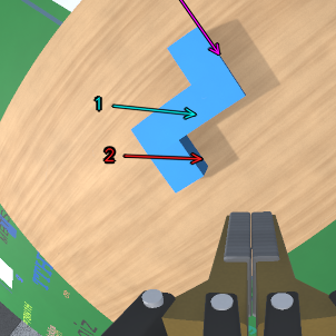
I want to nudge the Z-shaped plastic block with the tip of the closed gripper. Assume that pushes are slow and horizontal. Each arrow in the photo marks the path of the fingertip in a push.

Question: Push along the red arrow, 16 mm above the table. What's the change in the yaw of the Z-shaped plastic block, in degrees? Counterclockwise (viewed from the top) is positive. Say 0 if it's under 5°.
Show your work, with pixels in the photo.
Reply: The push goes from (124, 155) to (200, 158).
In the photo, it goes mostly right.
The center of mass is at (188, 111).
The push's line passes below the center of mass.
Pushing right, below the center of mass, turns it counterclockwise.
Answer: 36
